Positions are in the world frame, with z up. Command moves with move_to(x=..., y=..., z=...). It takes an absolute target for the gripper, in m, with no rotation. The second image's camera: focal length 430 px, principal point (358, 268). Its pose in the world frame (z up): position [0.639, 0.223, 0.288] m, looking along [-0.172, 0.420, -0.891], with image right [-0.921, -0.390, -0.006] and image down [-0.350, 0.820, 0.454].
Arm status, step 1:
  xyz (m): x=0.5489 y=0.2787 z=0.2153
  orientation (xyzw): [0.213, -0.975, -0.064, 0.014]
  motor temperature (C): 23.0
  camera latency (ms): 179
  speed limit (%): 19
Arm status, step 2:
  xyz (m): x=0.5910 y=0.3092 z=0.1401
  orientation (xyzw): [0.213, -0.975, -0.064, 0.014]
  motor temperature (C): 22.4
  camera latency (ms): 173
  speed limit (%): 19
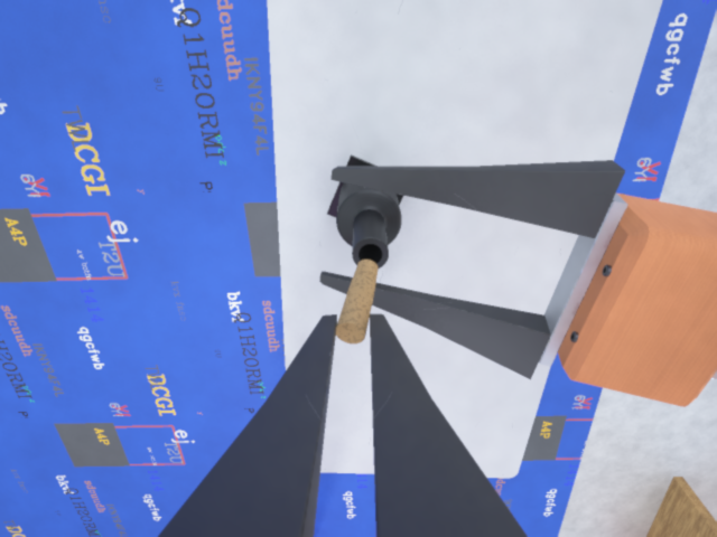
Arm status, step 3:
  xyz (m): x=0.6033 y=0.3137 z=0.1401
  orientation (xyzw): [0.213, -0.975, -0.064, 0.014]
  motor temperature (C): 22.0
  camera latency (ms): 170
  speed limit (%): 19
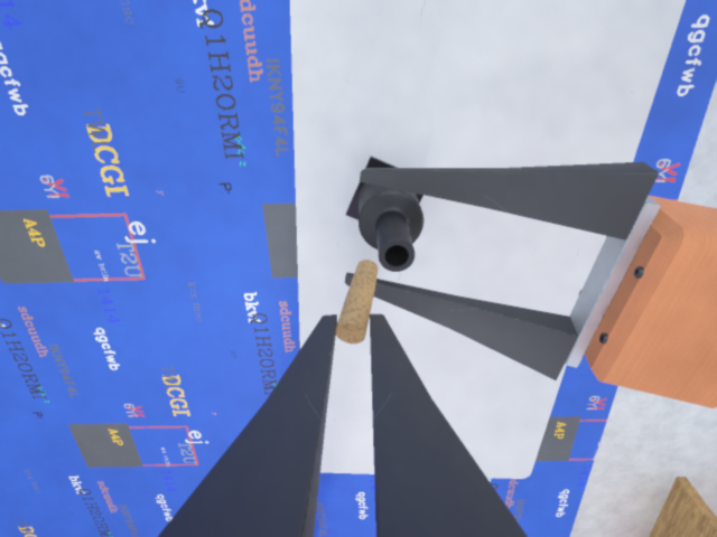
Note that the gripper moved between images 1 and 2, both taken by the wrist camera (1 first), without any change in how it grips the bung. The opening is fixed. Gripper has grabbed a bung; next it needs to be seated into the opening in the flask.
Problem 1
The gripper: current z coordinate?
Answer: 0.1401

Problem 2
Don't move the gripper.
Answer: move_to(x=0.6033, y=0.3137, z=0.1401)
